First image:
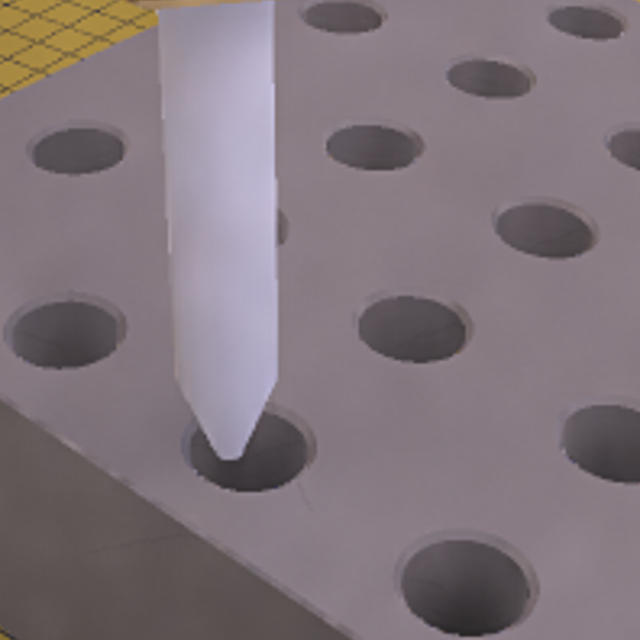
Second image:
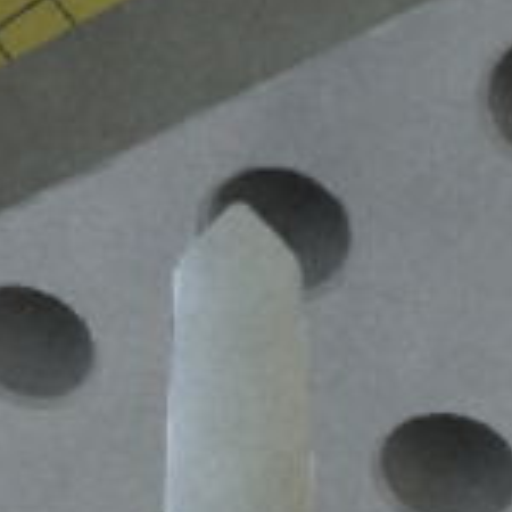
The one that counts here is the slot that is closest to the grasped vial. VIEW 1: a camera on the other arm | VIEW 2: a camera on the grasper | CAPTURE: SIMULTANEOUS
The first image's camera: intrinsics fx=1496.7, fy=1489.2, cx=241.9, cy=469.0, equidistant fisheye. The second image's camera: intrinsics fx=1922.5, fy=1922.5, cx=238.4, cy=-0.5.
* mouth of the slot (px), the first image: (248, 444)
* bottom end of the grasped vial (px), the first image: (229, 453)
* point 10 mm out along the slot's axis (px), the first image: (251, 363)
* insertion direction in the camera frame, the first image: [-0.02, 0.72, 0.69]
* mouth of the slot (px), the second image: (276, 235)
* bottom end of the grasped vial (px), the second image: (238, 216)
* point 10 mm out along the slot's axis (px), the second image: (248, 311)
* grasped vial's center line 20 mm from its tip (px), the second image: (238, 385)
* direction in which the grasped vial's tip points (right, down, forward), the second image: [0.00, -0.47, 0.88]
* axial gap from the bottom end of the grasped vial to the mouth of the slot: 1.7 mm
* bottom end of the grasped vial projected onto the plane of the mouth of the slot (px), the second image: (243, 203)
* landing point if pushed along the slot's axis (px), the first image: (229, 466)
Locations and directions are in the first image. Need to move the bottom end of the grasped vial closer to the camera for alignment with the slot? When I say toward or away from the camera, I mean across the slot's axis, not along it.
no
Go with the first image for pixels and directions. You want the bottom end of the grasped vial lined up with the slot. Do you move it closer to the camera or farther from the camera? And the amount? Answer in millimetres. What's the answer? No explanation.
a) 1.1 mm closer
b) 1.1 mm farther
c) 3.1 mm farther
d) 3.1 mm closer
c
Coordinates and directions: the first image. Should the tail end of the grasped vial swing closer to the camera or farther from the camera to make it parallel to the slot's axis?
closer
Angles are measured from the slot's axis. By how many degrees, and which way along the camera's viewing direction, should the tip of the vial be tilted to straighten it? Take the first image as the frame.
12.7° away from the camera
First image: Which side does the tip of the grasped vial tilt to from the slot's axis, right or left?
right
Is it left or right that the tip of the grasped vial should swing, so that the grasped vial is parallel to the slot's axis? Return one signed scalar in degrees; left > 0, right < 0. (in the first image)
2.5
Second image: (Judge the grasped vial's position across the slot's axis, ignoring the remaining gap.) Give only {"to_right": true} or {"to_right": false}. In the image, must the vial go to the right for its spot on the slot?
{"to_right": true}
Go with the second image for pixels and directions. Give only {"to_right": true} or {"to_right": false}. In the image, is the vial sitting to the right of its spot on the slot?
{"to_right": false}
